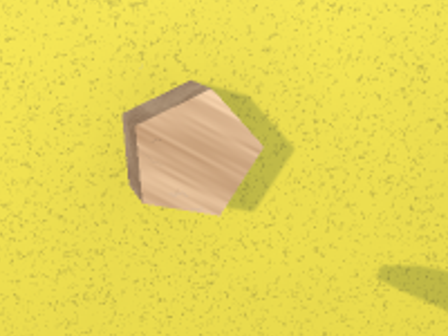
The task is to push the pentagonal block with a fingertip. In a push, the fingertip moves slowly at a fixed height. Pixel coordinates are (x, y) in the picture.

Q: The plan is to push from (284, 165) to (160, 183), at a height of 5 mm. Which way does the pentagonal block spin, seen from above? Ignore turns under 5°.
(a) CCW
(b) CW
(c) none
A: b
